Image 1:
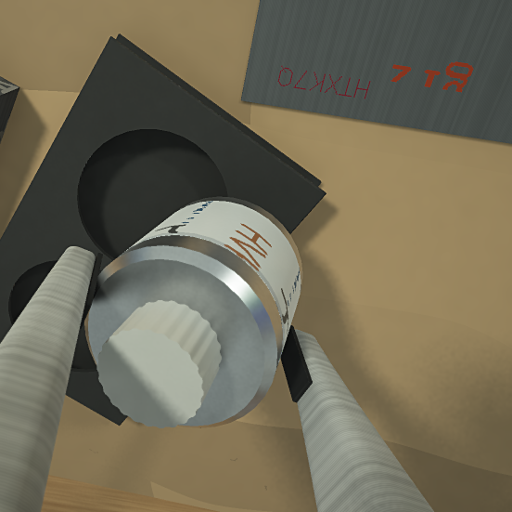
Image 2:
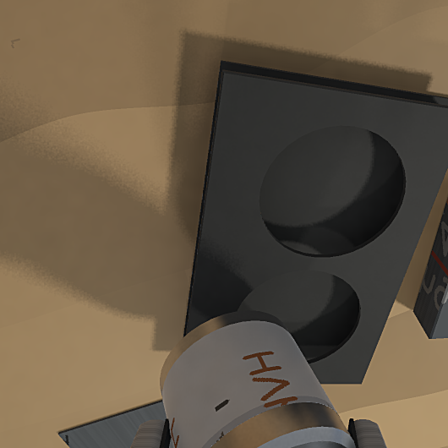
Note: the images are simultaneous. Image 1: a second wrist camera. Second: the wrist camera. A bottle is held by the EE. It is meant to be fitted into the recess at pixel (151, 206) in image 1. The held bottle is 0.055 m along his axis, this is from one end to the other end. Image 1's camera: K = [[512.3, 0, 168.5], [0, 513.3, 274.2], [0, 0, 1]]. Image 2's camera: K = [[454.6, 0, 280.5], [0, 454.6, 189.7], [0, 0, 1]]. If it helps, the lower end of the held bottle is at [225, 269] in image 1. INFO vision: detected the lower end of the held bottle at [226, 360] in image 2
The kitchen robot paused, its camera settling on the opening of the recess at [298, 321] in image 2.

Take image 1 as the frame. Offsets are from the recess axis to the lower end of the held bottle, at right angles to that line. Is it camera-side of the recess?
No.

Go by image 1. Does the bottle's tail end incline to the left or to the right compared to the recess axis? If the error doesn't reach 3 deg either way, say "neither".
left
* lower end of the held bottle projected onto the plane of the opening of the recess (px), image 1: [227, 246]

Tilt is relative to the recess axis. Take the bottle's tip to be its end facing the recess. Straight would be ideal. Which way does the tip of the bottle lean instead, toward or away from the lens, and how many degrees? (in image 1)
Away from the lens, 3°

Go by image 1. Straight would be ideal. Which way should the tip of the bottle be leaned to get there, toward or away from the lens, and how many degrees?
Toward the lens, 3°
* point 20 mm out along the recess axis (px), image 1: [139, 234]
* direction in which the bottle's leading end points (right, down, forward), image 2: [-0.40, -0.44, 0.81]
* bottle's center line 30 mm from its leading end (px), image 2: [262, 447]
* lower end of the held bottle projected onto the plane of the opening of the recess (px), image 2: [224, 325]
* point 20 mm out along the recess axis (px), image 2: [310, 368]
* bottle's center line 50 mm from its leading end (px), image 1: [159, 364]
